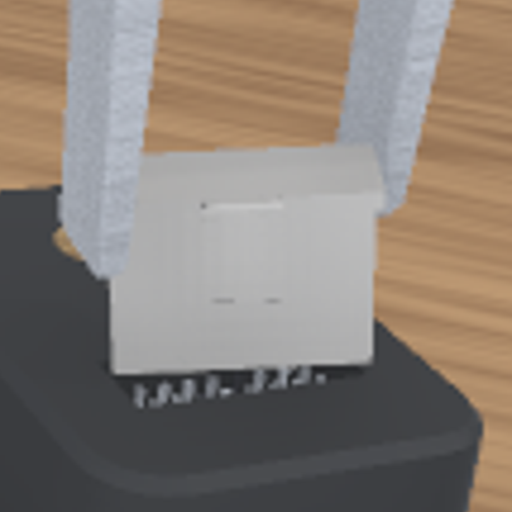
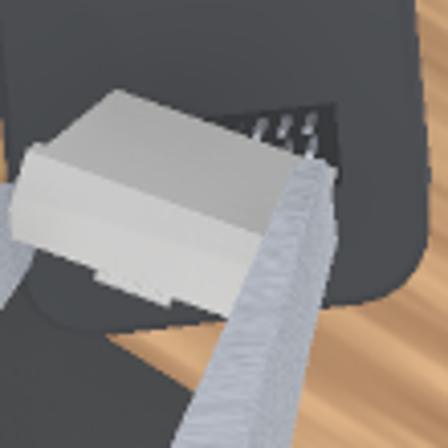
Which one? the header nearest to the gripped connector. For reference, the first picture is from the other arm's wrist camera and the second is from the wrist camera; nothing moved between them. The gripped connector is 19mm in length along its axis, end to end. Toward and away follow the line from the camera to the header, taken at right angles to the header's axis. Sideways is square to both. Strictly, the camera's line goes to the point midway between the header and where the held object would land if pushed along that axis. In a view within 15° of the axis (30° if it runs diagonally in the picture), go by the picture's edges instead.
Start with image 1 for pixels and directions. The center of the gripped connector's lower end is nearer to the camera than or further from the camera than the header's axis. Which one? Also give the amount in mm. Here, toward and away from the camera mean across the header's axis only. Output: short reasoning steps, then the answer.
Image 1: leading end at (239, 346), header at (233, 368)
Image 2: leading end at (216, 163), header at (217, 157)
Let g be the gap along the axis, d the offset away from image 1's camera, and s the offset to the right in image 1
s ≈ 0.2 mm
In image 1 it looks 2.1 mm out along the axis: 0.88 g + 0.47 d = 2.1
In image 2 it looks 0.5 mm out along the axis: 0.28 g - 0.96 d + 0.03 s = 0.5
Solving: g = 2.3 mm, d = 0.2 mm
Answer: further, 0.2 mm
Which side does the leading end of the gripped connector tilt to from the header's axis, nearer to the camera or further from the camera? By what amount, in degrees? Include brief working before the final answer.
If it were straight, the gripped connector would be seen about 63° from end-on
It's seen about 54° from end-on
Its tail end leans 63 - 54 = 9° nearer to the camera, so its leading end points further from the camera
Answer: further, 9°
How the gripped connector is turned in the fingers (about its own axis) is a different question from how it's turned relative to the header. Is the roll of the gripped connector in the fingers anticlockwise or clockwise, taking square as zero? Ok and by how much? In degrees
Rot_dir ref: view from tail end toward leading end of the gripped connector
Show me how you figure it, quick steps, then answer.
Across its leading end, its midline runs from (112, 352) to (366, 340)
Square in the fingers, that would run from (124, 382) to (349, 311)
So it's rolled about 23° clockwise
Answer: clockwise, 23°
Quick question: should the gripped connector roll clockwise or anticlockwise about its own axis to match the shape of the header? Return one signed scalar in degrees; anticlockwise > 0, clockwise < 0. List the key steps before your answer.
Across its leading end, its midline runs from (112, 352) to (366, 340)
Matched to the header, that would run from (125, 382) to (348, 311)
So it's rolled about 24° clockwise
Answer: +24
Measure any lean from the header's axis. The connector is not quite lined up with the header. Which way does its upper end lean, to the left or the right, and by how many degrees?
To the left, 7°
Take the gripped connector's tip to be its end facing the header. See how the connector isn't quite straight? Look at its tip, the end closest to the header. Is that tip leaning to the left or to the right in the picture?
Right
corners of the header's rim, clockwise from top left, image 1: (97, 362), (321, 333), (368, 374), (138, 407)
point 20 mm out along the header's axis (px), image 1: (264, 170)
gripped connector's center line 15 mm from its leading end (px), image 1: (238, 208)
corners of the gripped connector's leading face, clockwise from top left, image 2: (116, 88), (338, 168), (315, 239), (95, 158)
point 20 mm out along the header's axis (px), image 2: (186, 219)
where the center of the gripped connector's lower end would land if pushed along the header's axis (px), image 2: (219, 157)
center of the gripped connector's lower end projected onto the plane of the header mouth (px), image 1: (235, 368)
